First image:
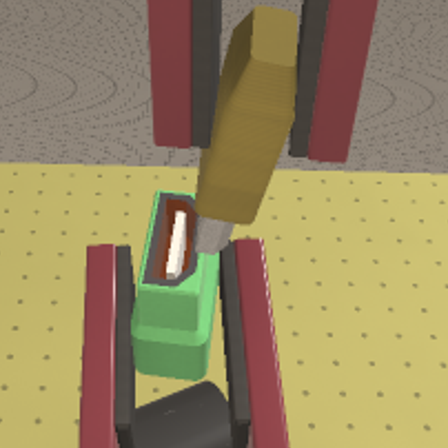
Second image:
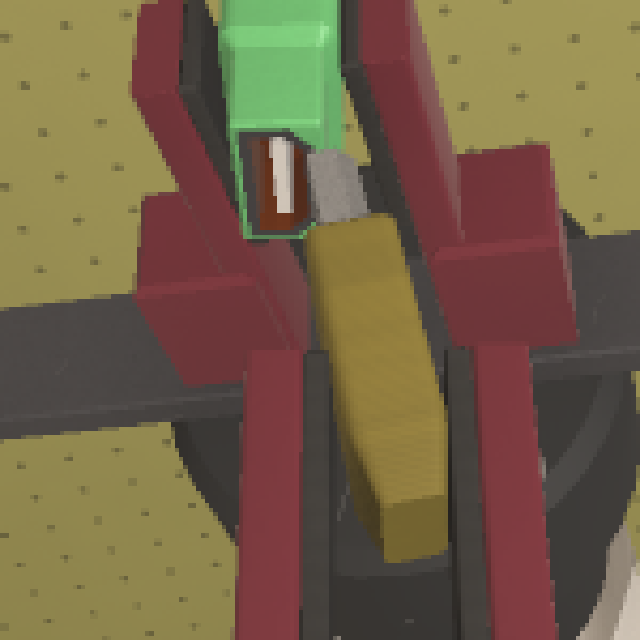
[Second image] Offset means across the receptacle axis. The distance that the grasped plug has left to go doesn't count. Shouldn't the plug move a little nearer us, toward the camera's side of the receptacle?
No
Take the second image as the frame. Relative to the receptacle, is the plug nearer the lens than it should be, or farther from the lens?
Nearer
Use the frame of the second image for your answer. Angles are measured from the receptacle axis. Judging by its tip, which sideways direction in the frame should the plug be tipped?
Right
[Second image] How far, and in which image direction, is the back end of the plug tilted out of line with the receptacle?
10° to the right
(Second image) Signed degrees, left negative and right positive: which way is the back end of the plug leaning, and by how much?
+10°
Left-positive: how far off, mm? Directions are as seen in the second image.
-5.3 mm
